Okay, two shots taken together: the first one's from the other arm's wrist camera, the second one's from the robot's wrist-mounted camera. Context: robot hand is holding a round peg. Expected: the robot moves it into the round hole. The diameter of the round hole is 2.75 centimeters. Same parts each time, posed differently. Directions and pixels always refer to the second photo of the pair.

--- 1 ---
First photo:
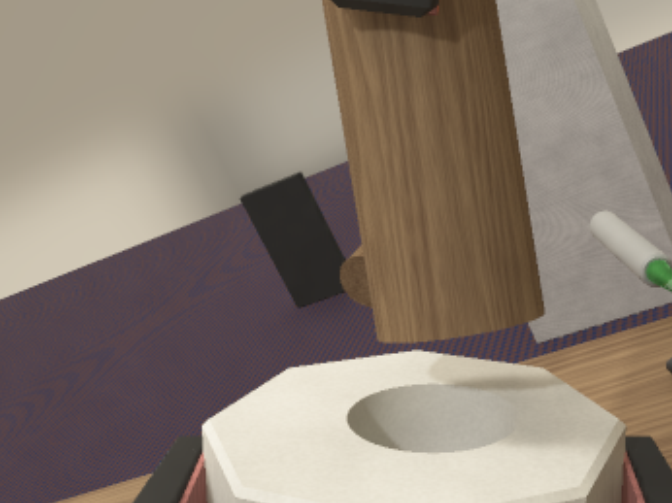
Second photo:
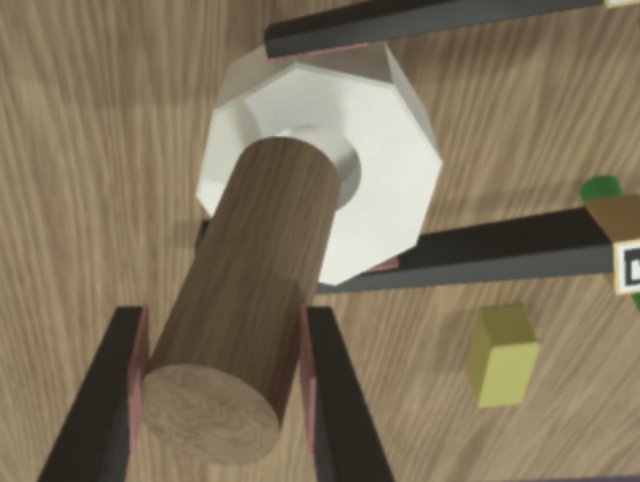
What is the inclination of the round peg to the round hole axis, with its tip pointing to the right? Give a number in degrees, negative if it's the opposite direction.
8.7
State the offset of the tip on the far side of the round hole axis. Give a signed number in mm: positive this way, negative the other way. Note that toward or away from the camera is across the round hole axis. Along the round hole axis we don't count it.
-3.3

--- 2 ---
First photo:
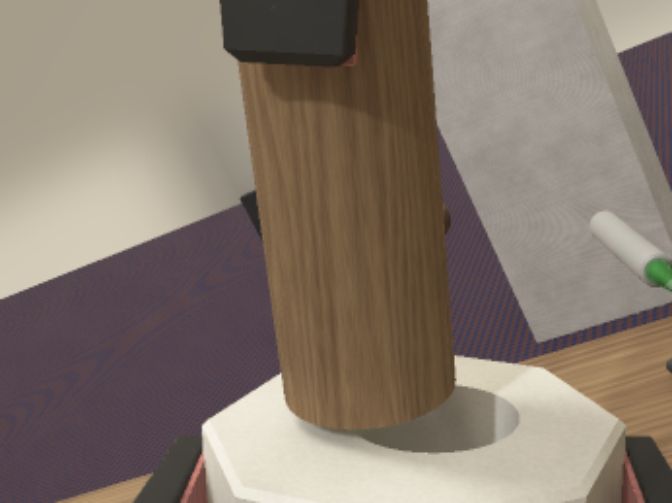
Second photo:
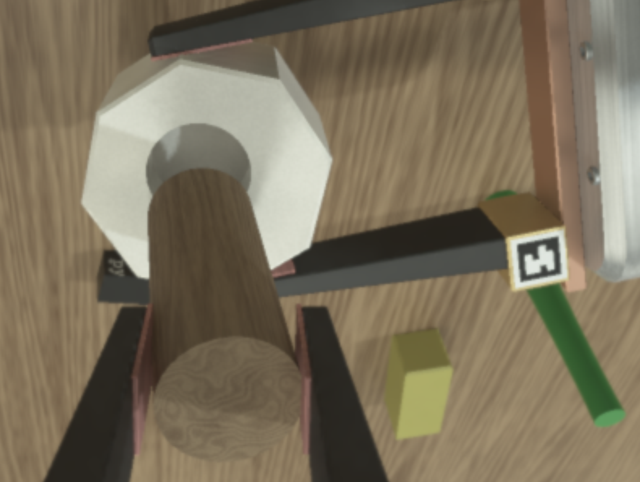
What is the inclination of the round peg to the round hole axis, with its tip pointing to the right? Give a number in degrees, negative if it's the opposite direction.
-7.2
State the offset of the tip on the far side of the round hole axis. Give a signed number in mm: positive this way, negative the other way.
9.9

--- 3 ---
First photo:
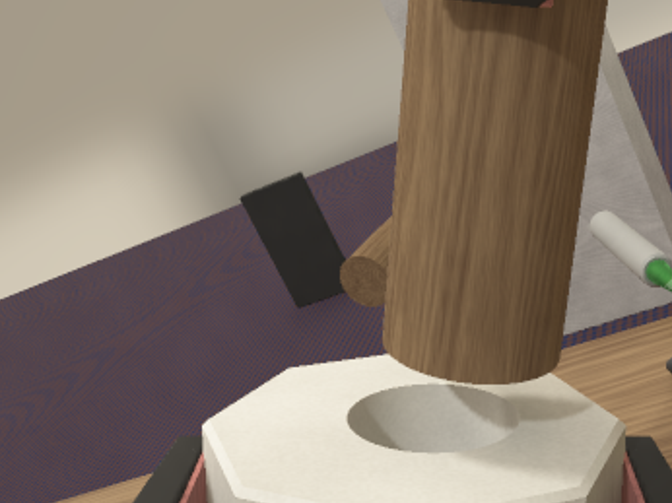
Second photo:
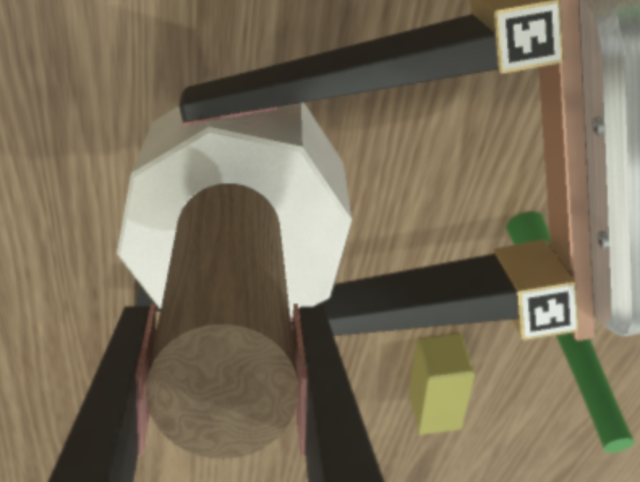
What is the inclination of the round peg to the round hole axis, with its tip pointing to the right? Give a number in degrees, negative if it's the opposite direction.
-2.3
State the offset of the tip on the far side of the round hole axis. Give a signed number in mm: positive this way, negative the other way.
-6.4

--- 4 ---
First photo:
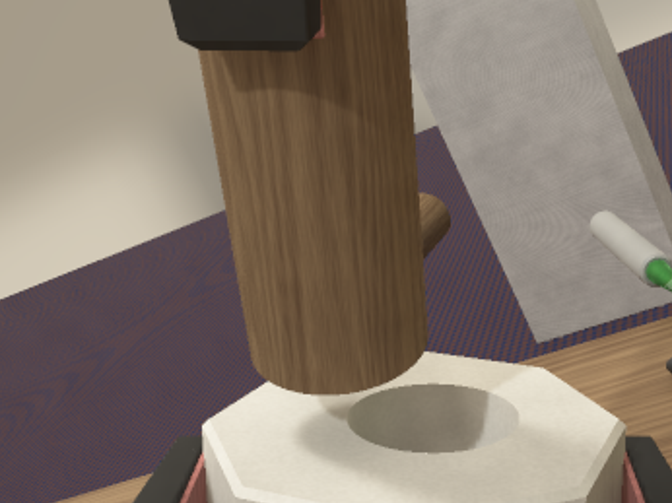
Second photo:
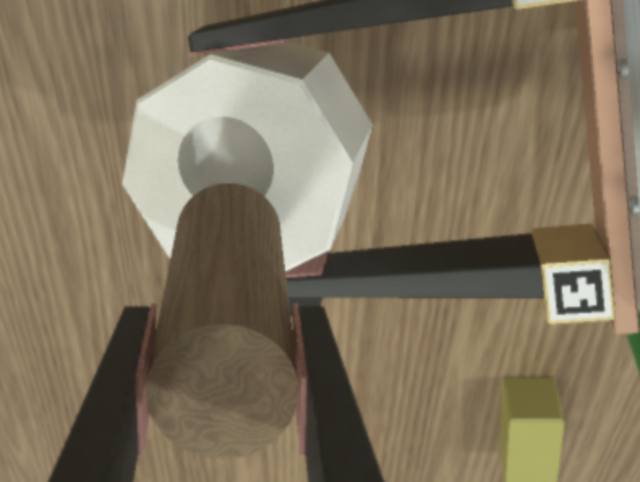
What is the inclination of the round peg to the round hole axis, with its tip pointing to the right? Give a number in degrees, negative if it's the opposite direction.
-16.1
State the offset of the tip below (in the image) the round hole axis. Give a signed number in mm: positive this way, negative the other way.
13.7

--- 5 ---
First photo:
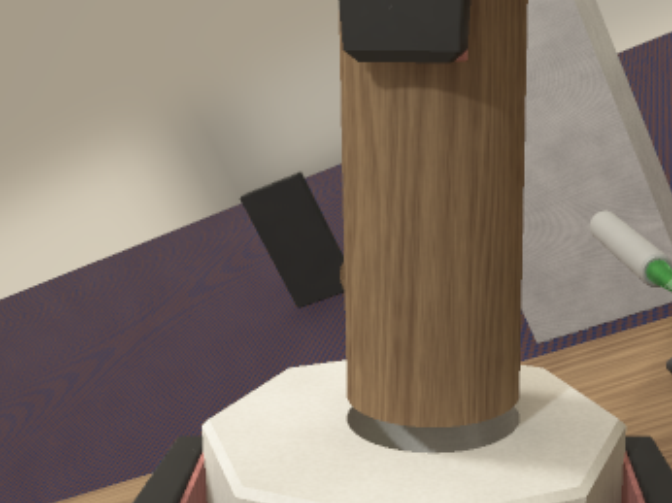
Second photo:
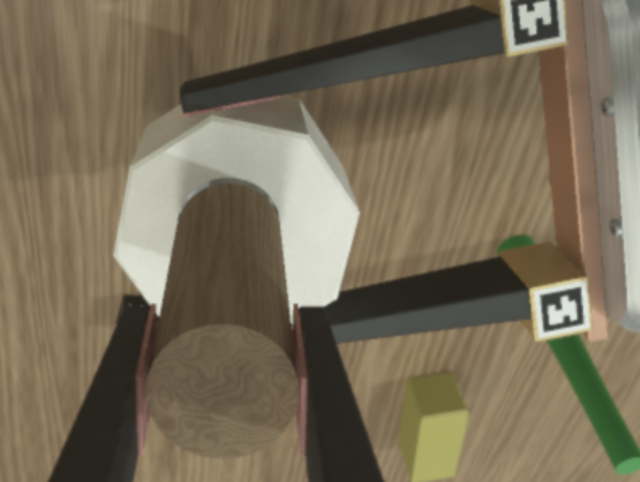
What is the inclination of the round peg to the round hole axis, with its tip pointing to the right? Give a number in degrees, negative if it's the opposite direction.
0.0
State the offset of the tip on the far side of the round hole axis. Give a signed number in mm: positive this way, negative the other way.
0.0
